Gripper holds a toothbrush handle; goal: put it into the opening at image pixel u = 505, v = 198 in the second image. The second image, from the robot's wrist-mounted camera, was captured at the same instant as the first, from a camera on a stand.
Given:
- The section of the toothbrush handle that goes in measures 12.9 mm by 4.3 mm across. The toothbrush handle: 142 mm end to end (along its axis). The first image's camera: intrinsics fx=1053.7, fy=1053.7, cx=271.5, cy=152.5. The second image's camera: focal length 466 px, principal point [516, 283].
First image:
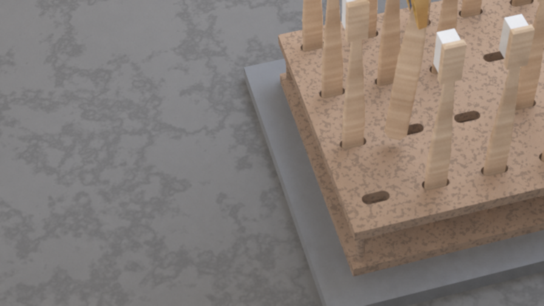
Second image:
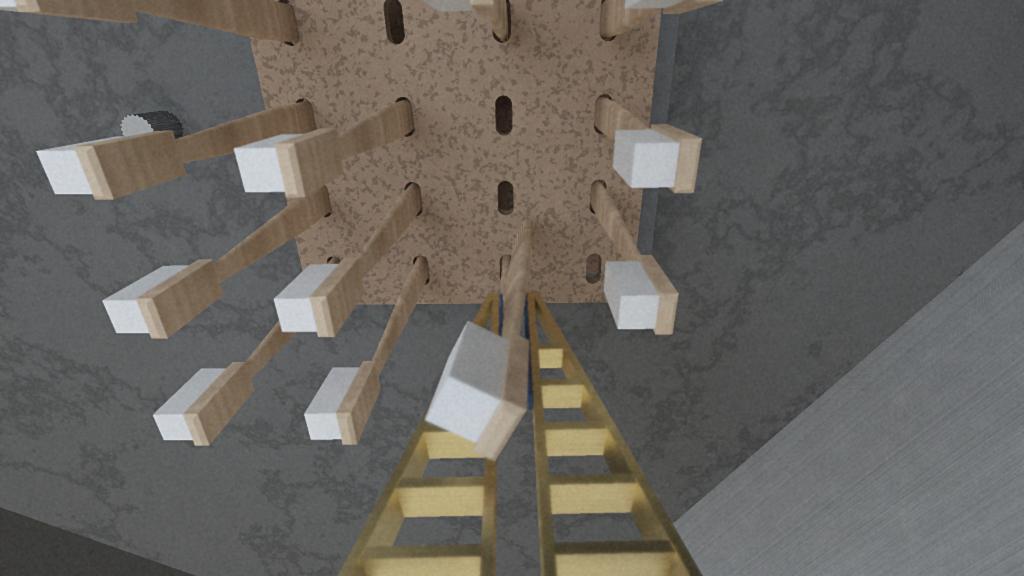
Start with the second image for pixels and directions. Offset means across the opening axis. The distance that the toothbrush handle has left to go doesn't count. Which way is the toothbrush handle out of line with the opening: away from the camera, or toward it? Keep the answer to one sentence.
It is out of line away from the camera.

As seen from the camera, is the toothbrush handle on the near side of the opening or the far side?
far

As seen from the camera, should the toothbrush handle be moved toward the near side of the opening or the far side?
near

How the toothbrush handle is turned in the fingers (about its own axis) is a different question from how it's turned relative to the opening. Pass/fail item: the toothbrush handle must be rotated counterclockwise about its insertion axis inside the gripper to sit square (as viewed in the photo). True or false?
True

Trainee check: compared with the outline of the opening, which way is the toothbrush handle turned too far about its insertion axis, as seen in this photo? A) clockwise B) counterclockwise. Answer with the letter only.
A

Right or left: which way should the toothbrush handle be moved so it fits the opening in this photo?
left

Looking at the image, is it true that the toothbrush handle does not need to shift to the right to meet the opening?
Yes

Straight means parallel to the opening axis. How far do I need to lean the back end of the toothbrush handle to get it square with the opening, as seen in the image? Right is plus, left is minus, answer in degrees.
2°

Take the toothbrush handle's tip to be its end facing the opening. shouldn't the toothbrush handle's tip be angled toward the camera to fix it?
yes
